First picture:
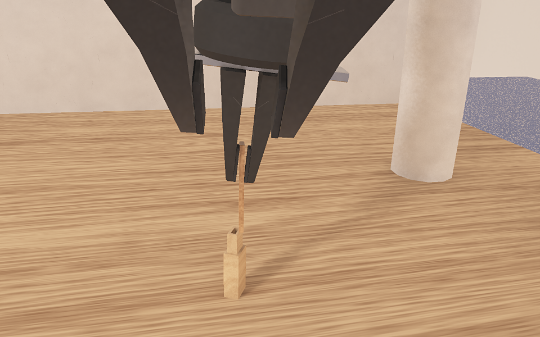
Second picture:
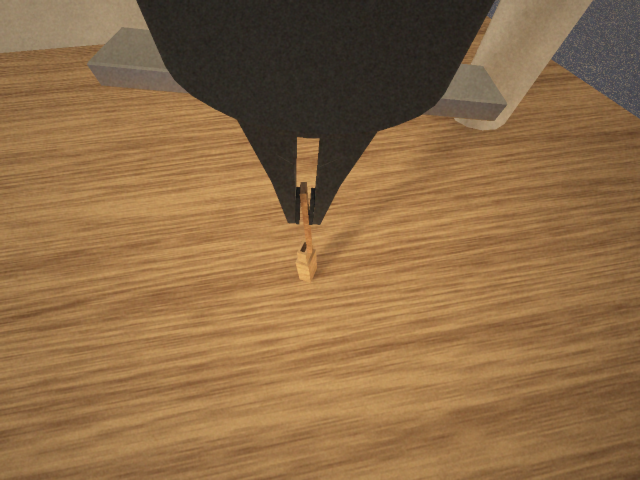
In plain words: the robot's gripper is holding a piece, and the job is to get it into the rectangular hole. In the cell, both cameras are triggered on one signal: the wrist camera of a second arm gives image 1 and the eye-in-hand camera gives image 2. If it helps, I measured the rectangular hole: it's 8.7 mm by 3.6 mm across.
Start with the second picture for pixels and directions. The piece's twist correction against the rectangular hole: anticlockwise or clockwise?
The twist correction is clockwise.

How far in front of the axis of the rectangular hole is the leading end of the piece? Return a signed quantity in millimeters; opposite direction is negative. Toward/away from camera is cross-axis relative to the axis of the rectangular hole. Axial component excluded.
2.1

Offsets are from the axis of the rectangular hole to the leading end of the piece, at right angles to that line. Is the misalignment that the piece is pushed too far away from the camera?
No

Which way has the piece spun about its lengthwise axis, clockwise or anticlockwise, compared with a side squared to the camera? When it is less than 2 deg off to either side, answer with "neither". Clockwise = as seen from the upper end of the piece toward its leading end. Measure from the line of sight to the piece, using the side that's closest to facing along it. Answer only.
clockwise

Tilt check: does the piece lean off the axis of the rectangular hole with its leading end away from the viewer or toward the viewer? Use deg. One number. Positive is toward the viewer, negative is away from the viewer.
0
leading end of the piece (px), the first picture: (241, 230)
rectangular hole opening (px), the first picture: (235, 230)
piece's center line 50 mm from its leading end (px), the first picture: (241, 163)
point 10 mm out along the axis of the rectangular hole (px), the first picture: (235, 218)
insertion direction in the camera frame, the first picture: [-0.03, 0.94, 0.35]
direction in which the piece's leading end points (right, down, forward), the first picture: [-0.03, 0.94, 0.35]
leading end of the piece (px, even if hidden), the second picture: (309, 248)
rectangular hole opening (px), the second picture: (304, 247)
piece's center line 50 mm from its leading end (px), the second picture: (305, 205)
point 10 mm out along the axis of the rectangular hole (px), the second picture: (303, 240)
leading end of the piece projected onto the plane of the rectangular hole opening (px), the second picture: (309, 248)
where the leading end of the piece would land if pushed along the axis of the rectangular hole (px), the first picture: (241, 231)

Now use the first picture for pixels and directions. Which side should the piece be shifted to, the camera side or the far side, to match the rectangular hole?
The far side, 1.5 mm.
